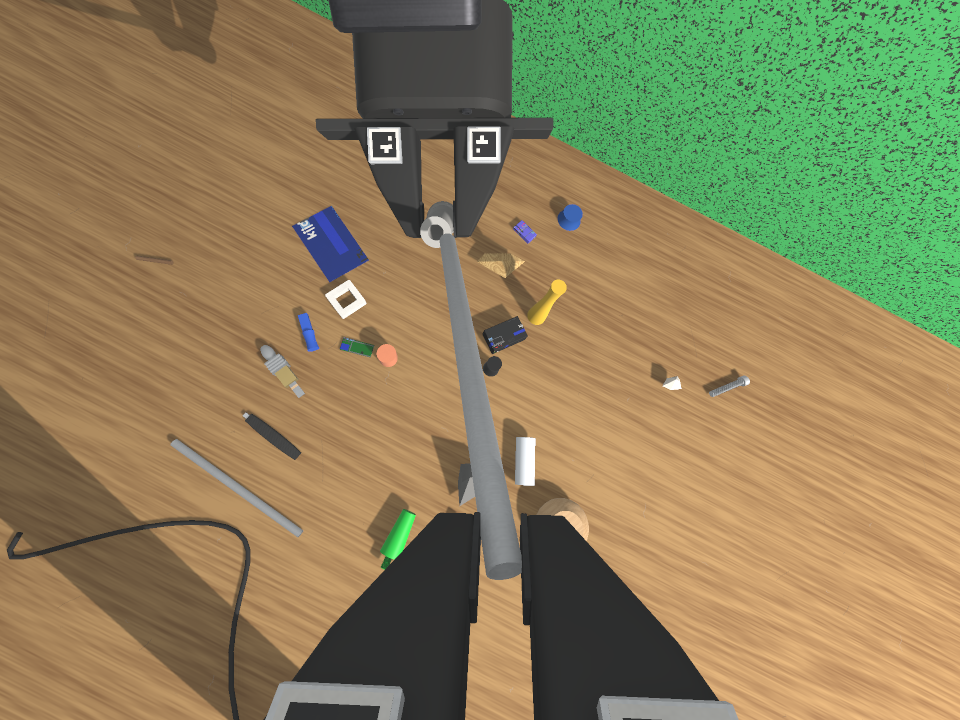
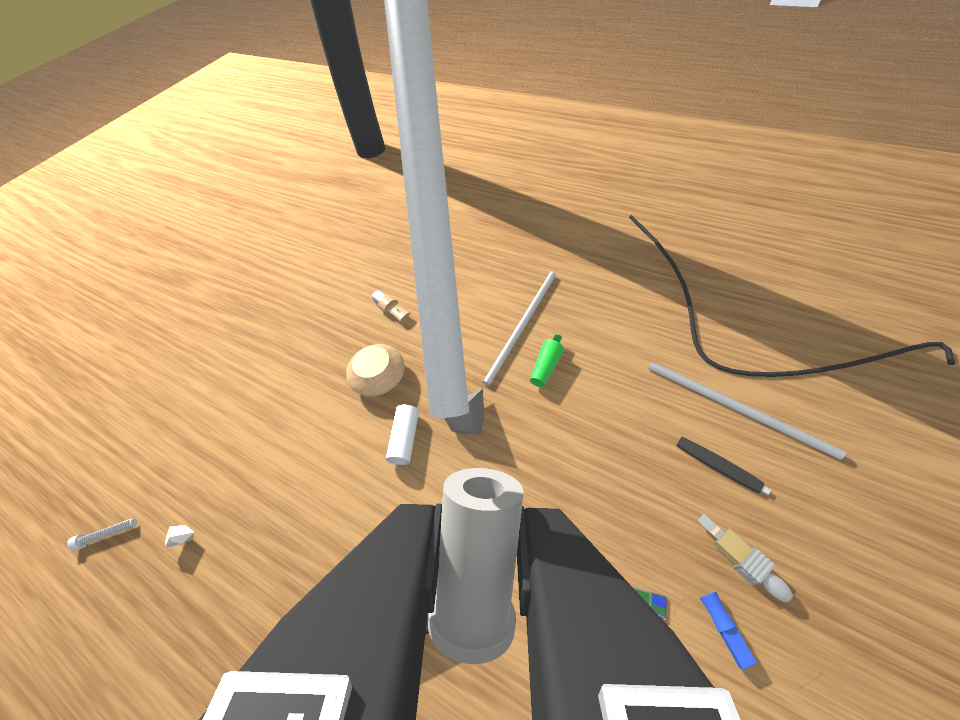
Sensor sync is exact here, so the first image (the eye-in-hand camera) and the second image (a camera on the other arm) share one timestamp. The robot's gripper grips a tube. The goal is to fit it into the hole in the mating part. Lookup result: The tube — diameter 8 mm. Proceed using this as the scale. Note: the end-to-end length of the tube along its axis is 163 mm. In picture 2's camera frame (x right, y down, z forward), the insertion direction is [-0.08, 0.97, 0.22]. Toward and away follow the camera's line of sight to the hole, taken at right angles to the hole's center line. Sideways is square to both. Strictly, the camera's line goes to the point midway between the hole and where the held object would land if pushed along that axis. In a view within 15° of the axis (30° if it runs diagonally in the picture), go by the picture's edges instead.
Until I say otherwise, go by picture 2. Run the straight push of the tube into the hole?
No. Tilt the tube's back end 10.1 deg to the right and 9.0 deg toward the viewer, pivoting on its tip. Shift the tube 8 mm to the right. Then guide it straight in.
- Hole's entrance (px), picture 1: (435, 232)
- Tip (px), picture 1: (447, 240)
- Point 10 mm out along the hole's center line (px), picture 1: (433, 237)
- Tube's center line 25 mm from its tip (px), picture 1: (451, 263)
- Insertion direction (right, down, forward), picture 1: [0.05, -0.52, 0.85]
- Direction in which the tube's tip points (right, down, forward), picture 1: [-0.13, -0.64, 0.76]
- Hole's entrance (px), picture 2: (483, 487)
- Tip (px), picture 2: (449, 413)
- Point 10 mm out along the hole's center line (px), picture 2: (487, 443)
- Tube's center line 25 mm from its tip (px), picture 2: (436, 288)
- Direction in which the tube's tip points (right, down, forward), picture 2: [0.10, 0.99, 0.07]
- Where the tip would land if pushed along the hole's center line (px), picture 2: (445, 483)
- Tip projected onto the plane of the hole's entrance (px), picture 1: (450, 233)
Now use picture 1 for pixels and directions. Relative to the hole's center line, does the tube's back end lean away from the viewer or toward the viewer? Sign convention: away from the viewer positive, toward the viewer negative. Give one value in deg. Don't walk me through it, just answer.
+2.9
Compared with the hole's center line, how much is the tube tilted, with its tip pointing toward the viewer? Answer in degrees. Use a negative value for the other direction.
+2.9
